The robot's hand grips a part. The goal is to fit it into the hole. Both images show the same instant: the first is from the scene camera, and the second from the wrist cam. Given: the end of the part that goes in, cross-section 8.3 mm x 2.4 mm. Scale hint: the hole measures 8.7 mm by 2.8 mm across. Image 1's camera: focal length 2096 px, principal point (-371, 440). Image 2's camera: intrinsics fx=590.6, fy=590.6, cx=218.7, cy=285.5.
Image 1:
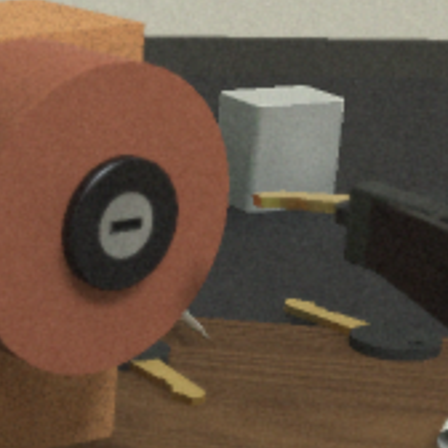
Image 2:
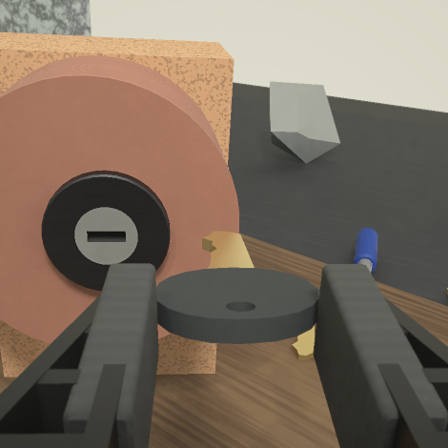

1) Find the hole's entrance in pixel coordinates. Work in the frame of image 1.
(126, 225)
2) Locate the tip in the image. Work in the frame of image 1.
(257, 198)
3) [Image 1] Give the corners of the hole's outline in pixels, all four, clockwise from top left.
(110, 221), (142, 216), (141, 229), (109, 234)
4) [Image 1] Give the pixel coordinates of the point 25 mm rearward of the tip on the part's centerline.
(340, 204)
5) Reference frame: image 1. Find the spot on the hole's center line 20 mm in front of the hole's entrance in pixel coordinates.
(189, 247)
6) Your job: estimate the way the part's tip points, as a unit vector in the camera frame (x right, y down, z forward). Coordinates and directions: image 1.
[-0.40, -0.15, 0.90]
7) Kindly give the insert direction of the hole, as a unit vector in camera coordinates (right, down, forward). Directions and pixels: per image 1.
[-0.46, -0.31, 0.83]
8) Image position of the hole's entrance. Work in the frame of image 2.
(106, 236)
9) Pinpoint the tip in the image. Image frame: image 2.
(219, 236)
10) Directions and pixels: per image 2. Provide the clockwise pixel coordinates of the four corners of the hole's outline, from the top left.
(86, 230), (125, 231), (125, 242), (87, 242)
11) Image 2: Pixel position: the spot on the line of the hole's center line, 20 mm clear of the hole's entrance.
(99, 276)
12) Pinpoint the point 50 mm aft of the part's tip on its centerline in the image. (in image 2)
(241, 323)
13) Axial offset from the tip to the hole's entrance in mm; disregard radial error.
12.4 mm
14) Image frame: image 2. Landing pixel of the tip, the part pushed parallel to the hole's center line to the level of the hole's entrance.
(214, 215)
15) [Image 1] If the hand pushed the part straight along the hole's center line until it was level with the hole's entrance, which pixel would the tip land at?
(217, 186)
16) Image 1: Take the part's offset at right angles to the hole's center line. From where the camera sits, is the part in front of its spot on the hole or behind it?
behind
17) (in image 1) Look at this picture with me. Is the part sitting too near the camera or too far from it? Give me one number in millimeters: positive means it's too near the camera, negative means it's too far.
-21.0 mm
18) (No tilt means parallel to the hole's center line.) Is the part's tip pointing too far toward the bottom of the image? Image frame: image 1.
Yes
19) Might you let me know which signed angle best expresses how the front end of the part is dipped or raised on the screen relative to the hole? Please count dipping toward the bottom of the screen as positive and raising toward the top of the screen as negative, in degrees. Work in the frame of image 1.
+9°
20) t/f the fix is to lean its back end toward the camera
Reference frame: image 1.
false
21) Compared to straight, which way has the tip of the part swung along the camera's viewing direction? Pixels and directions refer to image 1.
Away from the camera
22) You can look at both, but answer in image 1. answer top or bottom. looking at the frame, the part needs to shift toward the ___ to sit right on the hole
bottom
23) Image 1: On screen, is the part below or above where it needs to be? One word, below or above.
above
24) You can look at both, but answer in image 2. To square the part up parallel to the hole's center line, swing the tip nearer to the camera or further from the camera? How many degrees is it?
nearer, 10°
